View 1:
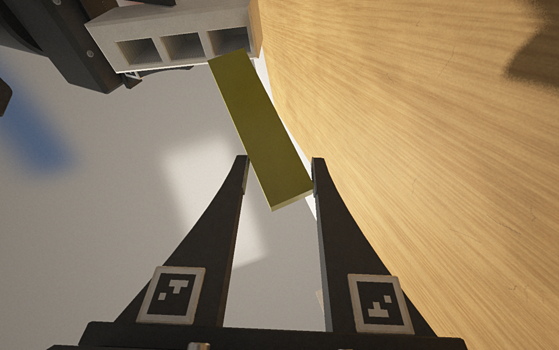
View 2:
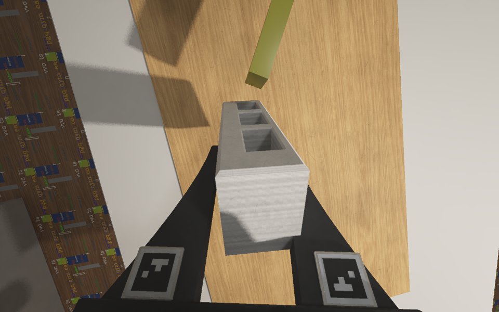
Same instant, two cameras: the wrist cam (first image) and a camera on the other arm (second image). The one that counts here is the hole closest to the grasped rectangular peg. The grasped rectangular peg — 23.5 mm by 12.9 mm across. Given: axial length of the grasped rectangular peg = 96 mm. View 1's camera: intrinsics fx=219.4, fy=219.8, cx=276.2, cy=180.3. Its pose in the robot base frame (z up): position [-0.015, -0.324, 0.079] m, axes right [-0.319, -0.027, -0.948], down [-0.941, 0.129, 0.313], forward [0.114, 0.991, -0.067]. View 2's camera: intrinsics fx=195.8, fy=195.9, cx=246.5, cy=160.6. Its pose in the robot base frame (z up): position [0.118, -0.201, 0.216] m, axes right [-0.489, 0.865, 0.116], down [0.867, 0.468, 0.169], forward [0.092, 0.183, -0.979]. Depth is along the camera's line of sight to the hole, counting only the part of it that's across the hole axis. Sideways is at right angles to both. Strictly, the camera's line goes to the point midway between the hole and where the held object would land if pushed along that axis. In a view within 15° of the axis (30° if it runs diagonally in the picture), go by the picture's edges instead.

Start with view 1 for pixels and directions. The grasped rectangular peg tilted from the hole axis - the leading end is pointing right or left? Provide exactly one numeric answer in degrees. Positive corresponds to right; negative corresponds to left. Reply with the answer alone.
-33
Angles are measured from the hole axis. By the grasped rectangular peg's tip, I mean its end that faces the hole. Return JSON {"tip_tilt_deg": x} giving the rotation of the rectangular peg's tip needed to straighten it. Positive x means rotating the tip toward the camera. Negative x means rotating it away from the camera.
{"tip_tilt_deg": -3}
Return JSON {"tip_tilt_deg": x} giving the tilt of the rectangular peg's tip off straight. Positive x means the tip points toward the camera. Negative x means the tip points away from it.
{"tip_tilt_deg": 3}
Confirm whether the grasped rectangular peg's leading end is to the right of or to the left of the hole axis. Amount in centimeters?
Right, 0.39 cm
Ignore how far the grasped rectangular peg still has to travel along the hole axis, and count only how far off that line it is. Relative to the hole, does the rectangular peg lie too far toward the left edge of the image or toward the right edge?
It lies too far toward the right edge.
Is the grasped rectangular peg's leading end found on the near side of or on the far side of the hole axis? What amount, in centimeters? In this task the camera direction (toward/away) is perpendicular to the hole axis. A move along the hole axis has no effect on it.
Far side, 0.47 cm
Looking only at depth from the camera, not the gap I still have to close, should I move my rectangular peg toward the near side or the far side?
Toward the near side.
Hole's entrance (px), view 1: (229, 42)
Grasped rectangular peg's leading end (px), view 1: (228, 62)
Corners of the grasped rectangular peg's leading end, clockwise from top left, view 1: (207, 60), (243, 47), (247, 64), (213, 76)
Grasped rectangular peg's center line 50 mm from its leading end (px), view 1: (258, 126)
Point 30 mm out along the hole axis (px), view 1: (220, 62)
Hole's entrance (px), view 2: (247, 105)
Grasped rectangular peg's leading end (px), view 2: (255, 81)
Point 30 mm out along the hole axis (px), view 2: (245, 58)
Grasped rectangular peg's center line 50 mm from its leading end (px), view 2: (278, 9)
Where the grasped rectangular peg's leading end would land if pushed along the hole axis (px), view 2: (255, 104)
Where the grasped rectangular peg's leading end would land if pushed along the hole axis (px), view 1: (232, 52)
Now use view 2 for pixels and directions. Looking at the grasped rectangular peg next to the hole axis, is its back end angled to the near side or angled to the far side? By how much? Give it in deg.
Far side, 27°
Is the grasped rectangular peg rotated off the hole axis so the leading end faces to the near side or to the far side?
Near side
